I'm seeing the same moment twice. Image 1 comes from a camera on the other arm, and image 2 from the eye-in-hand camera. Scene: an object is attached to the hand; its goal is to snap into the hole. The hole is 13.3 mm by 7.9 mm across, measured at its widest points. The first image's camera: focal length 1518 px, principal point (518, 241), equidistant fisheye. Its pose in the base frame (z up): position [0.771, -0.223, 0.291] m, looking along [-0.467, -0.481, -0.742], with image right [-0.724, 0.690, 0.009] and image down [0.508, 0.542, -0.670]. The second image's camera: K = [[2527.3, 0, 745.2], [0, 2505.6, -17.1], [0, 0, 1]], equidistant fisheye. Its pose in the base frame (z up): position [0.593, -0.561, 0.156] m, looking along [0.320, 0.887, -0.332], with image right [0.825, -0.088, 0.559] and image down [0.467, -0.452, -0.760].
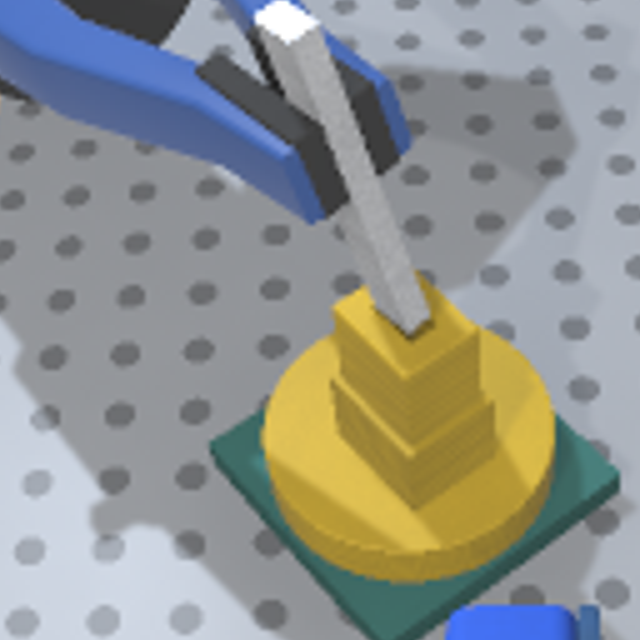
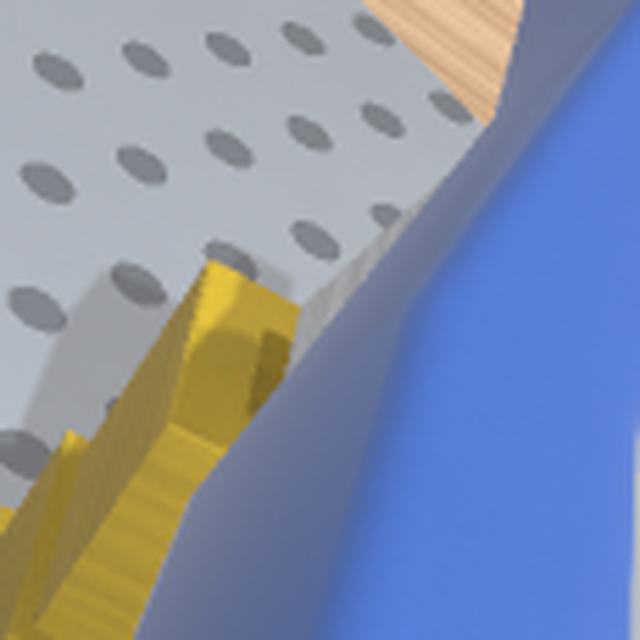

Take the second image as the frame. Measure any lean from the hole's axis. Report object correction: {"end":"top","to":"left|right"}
{"end":"top","to":"left"}
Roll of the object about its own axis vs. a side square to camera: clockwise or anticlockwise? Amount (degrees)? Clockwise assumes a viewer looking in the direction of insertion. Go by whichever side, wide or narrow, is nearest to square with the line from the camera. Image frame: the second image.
anticlockwise, 23 degrees
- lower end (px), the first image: (402, 310)
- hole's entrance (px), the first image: (405, 316)
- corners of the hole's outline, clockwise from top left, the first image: (371, 307), (400, 289), (438, 325), (409, 344)
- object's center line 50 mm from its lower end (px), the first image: (336, 148)
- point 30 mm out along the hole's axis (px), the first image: (398, 221)
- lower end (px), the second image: (320, 370)
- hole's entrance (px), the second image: (296, 390)
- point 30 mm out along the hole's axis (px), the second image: (478, 132)
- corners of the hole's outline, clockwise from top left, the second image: (264, 327), (343, 368), (329, 457), (246, 414)
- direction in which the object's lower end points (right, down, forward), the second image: [-0.69, 0.61, 0.39]
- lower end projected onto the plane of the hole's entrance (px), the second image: (304, 392)
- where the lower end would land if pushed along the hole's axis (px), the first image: (403, 319)
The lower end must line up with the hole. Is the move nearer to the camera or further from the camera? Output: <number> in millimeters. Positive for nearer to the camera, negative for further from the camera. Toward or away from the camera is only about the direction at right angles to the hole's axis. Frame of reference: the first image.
-0.7
